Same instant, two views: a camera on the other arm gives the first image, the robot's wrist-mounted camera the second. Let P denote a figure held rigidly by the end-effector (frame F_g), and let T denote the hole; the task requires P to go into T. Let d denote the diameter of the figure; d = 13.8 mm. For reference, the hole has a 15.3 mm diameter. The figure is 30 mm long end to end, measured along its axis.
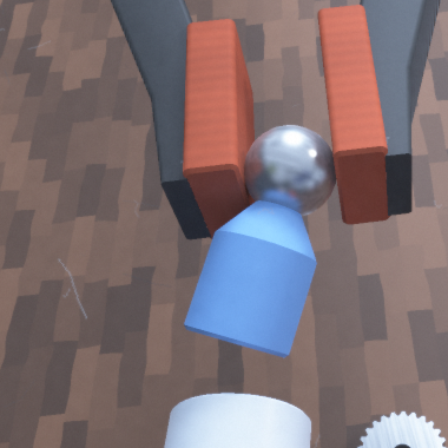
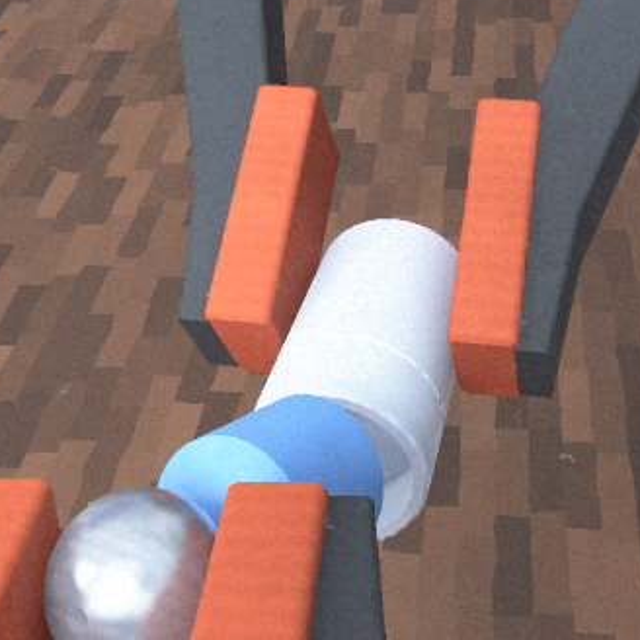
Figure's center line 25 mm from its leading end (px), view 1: [293, 163]
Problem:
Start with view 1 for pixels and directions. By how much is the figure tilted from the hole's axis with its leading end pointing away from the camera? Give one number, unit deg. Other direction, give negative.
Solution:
24
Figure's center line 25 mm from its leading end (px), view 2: [126, 590]
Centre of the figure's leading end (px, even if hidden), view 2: [314, 473]
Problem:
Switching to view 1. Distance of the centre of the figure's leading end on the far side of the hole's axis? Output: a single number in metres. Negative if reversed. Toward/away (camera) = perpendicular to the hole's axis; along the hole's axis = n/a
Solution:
-0.0061
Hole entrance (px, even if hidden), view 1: [242, 418]
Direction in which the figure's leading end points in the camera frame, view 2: [0.43, -0.01, 0.90]
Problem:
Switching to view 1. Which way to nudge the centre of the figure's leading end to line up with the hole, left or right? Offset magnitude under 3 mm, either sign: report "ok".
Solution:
ok
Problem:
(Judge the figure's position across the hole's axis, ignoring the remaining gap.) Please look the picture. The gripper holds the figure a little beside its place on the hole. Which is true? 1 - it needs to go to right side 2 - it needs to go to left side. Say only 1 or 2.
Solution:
1
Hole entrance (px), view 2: [332, 472]
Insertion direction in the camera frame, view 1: [-0.02, 0.83, -0.55]
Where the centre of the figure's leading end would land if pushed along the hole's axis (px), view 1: [228, 399]
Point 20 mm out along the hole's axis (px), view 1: [259, 284]
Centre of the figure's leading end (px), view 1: [235, 343]
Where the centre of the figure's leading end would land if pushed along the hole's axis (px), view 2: [334, 416]
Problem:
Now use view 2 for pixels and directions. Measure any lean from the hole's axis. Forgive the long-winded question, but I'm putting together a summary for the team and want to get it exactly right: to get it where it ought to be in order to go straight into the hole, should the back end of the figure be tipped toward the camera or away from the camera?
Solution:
Away
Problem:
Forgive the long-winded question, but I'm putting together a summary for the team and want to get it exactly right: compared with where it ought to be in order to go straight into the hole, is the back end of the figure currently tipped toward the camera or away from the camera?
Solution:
Toward
